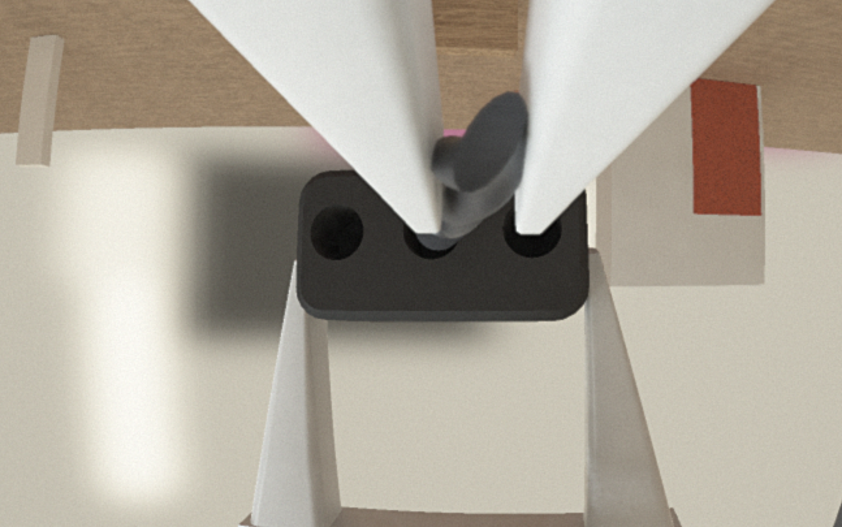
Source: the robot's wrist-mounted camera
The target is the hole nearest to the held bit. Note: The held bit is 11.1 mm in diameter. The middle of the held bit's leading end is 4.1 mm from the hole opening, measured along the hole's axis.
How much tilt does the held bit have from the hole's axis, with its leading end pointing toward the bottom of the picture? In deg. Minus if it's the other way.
-4
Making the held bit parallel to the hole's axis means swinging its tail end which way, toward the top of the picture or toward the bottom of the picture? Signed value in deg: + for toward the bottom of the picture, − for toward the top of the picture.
-4
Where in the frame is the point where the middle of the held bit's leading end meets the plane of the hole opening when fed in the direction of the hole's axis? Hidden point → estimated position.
(440, 230)
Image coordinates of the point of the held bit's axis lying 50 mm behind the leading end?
(454, 200)
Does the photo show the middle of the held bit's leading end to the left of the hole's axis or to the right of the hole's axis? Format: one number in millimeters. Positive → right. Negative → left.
2.3
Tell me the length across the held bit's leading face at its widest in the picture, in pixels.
37 px
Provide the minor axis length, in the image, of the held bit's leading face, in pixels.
36 px
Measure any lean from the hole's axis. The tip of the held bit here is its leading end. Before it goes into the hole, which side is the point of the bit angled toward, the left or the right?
It's angled toward the left.
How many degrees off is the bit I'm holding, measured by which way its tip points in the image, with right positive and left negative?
-13°
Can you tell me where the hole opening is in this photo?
(431, 230)
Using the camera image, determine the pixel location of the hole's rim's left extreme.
(403, 230)
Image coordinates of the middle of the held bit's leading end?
(438, 227)
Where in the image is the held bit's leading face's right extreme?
(456, 227)
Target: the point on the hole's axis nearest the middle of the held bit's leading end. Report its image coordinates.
(428, 227)
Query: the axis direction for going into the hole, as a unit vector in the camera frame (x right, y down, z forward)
[0.11, 0.16, 0.98]
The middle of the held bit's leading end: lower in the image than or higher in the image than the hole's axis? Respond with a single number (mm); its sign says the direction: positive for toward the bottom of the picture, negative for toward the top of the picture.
0.0
